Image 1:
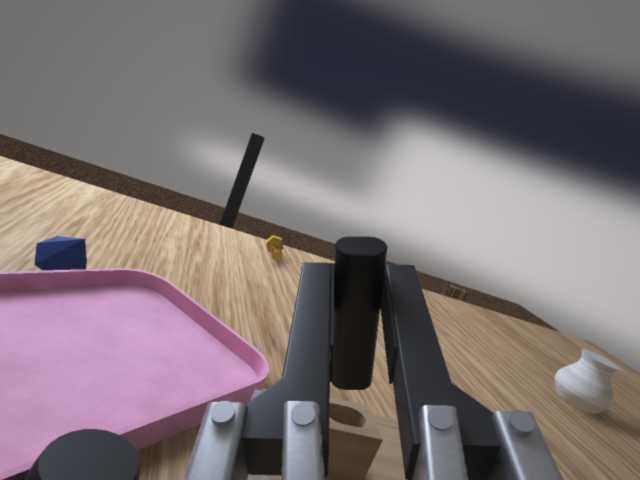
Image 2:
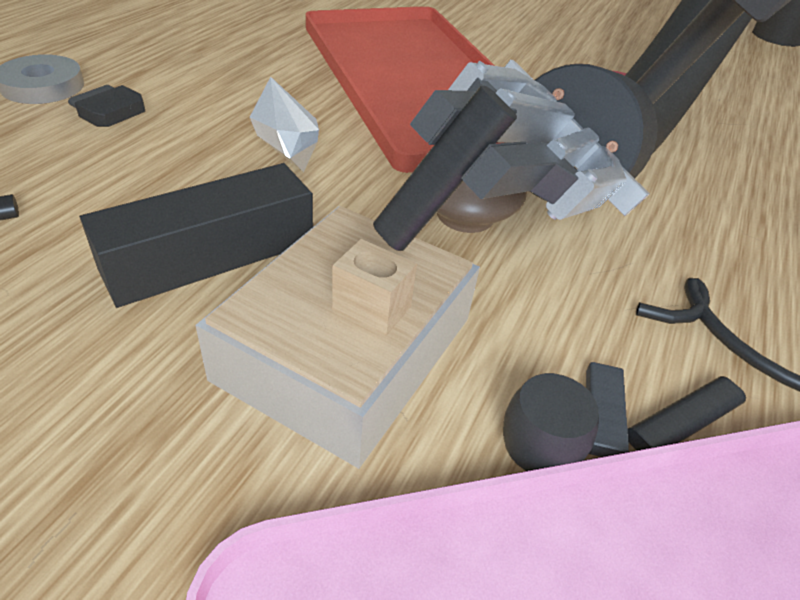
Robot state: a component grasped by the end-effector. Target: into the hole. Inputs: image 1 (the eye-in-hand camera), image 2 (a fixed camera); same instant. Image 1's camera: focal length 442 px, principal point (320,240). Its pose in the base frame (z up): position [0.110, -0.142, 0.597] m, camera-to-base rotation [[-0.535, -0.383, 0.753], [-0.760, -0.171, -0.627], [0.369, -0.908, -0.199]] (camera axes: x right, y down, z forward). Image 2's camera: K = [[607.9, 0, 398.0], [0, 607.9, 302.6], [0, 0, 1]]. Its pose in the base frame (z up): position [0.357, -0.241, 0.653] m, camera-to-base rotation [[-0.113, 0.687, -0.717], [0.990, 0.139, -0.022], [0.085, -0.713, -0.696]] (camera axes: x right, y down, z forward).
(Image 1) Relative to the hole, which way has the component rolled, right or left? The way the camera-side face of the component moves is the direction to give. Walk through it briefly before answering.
Across its bottom, its midline runs from (330,379) to (371,380)
Matched to the hole, that would run from (330,381) to (371,377)
So it's rolled about 9° left
Answer: left

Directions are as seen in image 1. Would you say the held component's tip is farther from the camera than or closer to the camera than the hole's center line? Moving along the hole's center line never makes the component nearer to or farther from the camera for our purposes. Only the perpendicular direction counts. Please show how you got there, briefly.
Image 1: bottom at (351,379), hole at (345,414)
Image 2: bottom at (388,236), hole at (375,264)
Let g be the gap along the axis, d the offset away from image 1's camera, and s the offset to the right in image 1
s ≈ -3.2 mm
In image 1 it looks 10.8 mm out along the axis: 0.87 g + 0.5 d + 0.01 s = 10.8
In image 2 it looks 3.7 mm across the axis (right is positive): -0.84 d - 0.55 s = 3.7
Solving: g = 13.8 mm, d = -2.3 mm
Answer: closer

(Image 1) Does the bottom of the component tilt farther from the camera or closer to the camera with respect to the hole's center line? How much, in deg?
farther, 28 degrees

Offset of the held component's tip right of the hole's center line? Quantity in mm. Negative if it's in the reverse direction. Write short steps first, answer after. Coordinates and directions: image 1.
Bottom at (351,379), hole at (345,414)
Gap along the axis ≈ 13.8 mm
Pushed straight in, it lands at (335,413)
Its miss has a component of 9.5 px left
Scale that way ≈ 2.97 px/mm
Offset = 9.5 / 2.97 = 3.2 mm
Answer: -3.2

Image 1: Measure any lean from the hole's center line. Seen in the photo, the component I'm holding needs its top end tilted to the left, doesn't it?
No

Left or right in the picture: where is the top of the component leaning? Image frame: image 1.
Left
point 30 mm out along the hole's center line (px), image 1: (379,340)
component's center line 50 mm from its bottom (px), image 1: (360,261)
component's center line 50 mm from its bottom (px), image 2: (487,116)
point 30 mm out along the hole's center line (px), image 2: (380,191)
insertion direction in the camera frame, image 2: [-0.08, 0.71, 0.70]
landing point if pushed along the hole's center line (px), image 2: (385,267)

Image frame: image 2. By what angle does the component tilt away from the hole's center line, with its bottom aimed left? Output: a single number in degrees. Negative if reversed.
+30
